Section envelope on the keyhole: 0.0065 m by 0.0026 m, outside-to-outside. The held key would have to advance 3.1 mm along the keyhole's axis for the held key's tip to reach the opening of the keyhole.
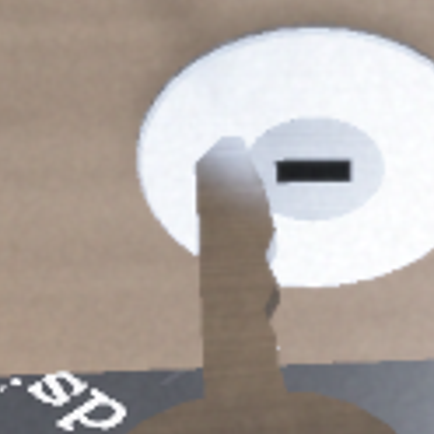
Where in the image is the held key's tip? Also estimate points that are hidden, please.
(232, 147)
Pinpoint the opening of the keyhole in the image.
(314, 170)
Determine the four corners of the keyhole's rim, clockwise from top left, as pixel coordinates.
(275, 159), (352, 158), (352, 180), (276, 182)
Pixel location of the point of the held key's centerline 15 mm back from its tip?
(240, 274)
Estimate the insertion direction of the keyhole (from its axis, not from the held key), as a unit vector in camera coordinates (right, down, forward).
[-0.12, -0.79, 0.60]
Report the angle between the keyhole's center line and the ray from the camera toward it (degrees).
43
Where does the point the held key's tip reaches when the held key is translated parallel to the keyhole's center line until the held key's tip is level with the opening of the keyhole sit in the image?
(231, 121)
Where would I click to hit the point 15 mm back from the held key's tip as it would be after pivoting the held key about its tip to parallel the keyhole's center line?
(236, 282)
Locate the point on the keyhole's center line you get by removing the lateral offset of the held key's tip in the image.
(316, 196)
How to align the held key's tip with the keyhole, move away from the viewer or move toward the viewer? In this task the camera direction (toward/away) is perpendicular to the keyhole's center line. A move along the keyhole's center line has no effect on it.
away
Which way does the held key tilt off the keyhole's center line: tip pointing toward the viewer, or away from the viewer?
away
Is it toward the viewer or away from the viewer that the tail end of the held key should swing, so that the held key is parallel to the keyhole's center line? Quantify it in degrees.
3° away
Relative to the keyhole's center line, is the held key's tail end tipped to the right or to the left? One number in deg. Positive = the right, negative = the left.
1
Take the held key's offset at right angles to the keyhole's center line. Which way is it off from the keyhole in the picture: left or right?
Left
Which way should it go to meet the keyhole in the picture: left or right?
Right
